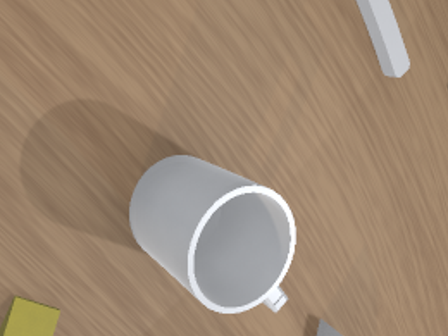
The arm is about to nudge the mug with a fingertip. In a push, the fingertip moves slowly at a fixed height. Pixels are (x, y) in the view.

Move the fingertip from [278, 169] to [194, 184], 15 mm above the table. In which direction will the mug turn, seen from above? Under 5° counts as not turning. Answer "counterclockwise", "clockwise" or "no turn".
counterclockwise
